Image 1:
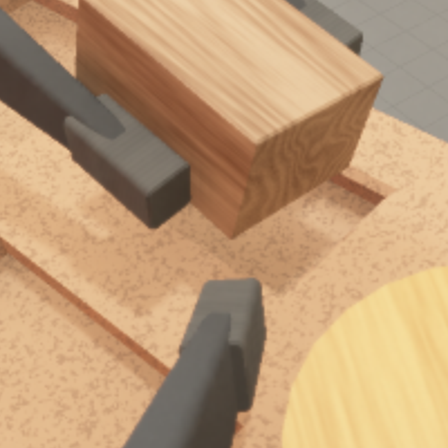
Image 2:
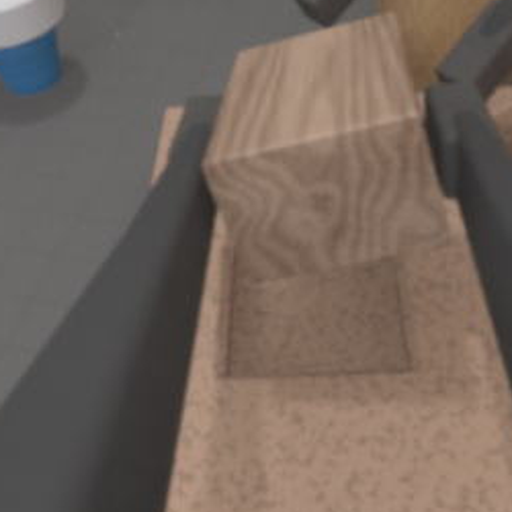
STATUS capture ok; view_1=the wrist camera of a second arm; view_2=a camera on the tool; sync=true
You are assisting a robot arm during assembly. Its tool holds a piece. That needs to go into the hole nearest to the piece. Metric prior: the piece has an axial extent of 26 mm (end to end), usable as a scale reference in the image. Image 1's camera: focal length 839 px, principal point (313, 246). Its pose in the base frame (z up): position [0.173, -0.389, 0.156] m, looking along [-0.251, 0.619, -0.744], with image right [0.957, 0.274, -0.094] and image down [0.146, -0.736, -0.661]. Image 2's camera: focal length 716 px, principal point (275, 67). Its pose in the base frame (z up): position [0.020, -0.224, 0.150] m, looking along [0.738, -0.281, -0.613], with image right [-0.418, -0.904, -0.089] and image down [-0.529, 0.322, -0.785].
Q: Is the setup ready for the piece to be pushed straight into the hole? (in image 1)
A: No. Swing the piece's tail end 19.0 degrees left and 4.6 degrees to the far side, pivoting on its lower end. Move the piece 6.7 mm right and 4.6 mm to the far side. Then guide it straight in.
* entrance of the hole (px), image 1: (257, 193)
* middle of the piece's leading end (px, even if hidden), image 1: (213, 134)
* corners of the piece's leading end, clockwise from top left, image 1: (77, 99), (199, 49), (345, 168), (230, 239)
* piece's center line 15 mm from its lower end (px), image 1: (225, 78)
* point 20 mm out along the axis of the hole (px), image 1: (244, 127)
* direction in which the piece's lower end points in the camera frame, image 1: [-0.24, 0.64, 0.73]
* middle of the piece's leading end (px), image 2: (346, 189)
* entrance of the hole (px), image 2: (312, 263)
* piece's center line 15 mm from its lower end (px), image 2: (326, 124)
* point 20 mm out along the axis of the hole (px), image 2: (307, 202)
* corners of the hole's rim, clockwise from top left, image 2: (236, 186), (383, 178), (410, 362), (224, 370)
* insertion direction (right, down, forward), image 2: [0.09, 0.78, 0.61]
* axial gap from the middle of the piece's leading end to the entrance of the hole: 23.7 mm
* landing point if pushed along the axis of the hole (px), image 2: (349, 263)
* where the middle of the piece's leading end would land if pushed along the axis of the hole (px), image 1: (232, 212)
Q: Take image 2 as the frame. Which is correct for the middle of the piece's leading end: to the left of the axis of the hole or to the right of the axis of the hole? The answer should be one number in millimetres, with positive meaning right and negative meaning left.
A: 8.1
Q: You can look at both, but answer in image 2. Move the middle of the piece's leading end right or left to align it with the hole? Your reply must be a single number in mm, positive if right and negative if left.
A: -8.1
